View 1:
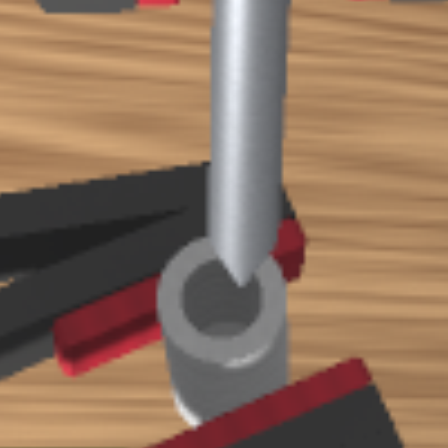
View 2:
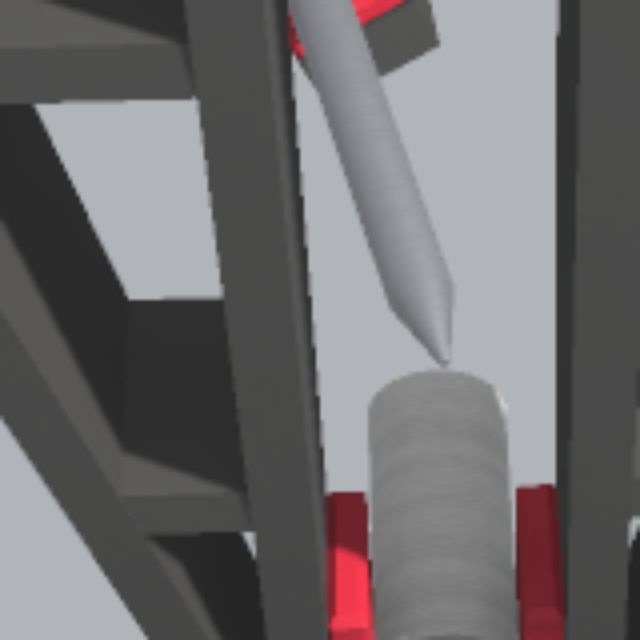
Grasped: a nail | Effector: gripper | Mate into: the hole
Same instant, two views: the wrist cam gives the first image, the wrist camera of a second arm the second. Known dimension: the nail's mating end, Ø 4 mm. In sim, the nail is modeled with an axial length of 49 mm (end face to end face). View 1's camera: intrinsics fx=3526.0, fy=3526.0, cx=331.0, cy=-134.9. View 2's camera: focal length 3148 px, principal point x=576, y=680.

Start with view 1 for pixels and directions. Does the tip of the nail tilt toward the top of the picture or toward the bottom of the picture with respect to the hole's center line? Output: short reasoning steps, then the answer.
Tip at x=241, y=281
30 mm back along its center line: x=250, y=12
If it were straight, that would be at x=230, y=140
The difference has a component of 132.5 px toward the top of the picture
At about 18.72 px/mm, that's 132.5 / 18.72 = 7.1 mm
Its rear end leans asin(7.1 / 30) = 14° that way, so its tip points toward the bottom of the picture
So: down
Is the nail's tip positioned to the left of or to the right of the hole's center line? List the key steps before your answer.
Tip at x=241, y=281, hole at x=222, y=298
Gap along the axis ≈ 4.5 mm
Pushed straight in, it lands at x=243, y=299
Its miss has a component of 21.2 px to the right
Scale that way ≈ 16.71 px/mm
Offset = 21.2 / 16.71 = 1.3 mm
So: right
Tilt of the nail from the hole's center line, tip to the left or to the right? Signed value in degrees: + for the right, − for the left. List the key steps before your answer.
Tip at x=241, y=281
30 mm back along its center line: x=250, y=12
If it were straight, that would be at x=230, y=140
The difference has a component of 18.8 px to the right
At about 19.55 px/mm, that's 18.8 / 19.55 = 1.0 mm
Its rear end leans asin(1.0 / 30) = 2° that way, so its tip points to the left
So: -2
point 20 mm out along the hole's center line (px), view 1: x=213, y=212
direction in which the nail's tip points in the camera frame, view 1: [-0.04, 0.56, 0.83]
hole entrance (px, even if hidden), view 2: x=436, y=413
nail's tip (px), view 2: x=444, y=363
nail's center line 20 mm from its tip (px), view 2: x=369, y=145
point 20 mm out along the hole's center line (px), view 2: x=425, y=149
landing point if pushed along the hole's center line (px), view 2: x=447, y=425
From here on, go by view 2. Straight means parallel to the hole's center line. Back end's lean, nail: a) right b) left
b
